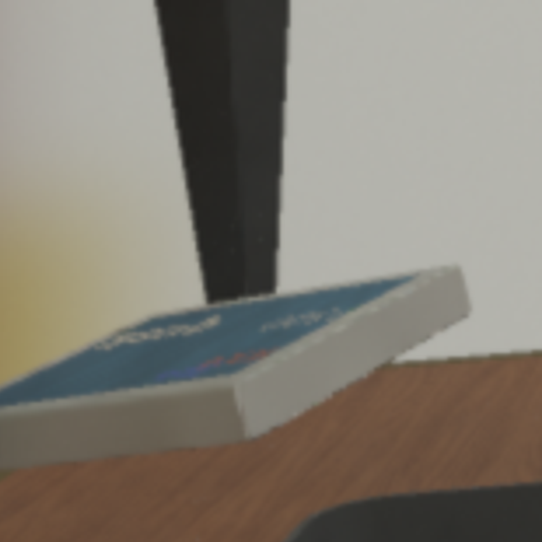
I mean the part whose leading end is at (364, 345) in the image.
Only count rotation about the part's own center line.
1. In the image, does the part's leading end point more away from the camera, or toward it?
Toward

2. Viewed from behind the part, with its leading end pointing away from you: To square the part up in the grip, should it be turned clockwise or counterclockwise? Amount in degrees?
11.7° counterclockwise
